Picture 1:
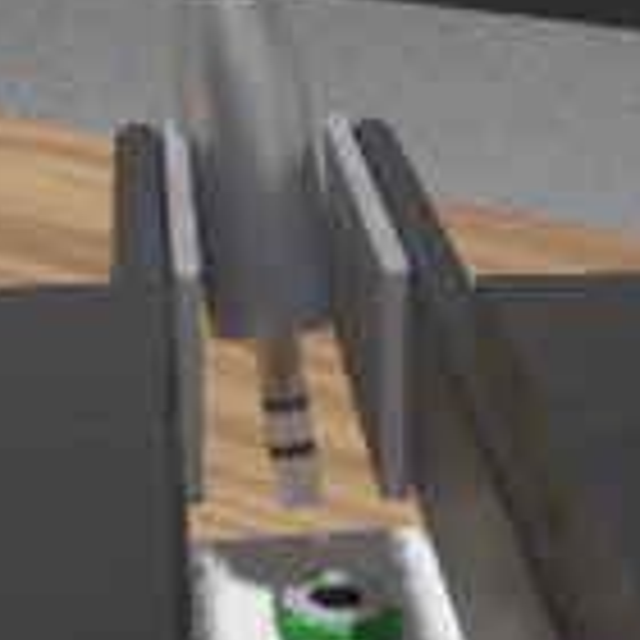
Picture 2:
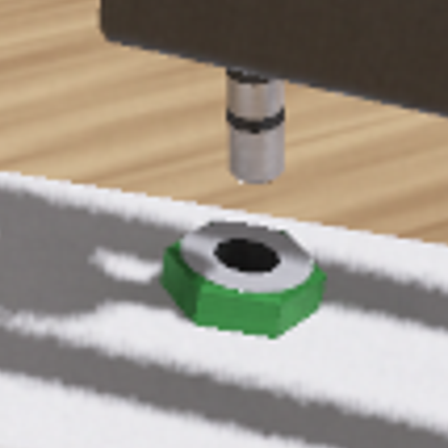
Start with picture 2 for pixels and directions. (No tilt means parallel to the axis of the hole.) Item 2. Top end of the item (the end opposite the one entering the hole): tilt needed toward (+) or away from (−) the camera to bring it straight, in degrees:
-6°
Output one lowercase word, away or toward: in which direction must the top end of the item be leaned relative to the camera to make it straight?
away
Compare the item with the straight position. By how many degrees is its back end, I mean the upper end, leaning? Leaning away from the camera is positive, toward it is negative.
-6°
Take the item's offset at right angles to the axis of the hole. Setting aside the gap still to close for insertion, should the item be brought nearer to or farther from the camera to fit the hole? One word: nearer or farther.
farther
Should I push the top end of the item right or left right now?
Right
